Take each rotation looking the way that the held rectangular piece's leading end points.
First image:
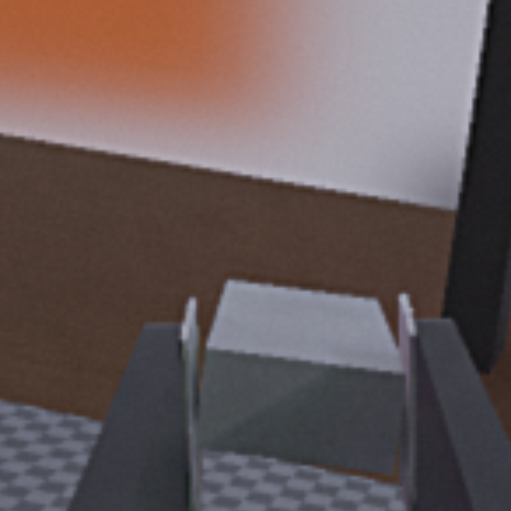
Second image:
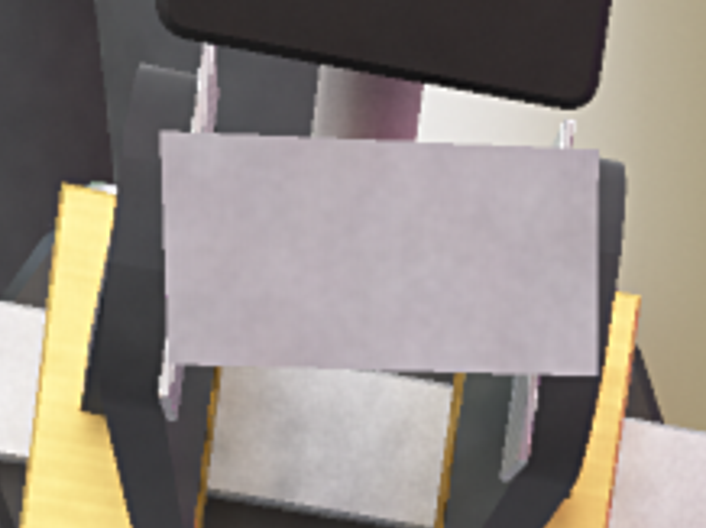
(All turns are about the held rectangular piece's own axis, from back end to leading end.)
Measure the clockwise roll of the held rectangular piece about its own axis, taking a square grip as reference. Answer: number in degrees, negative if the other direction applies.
+9
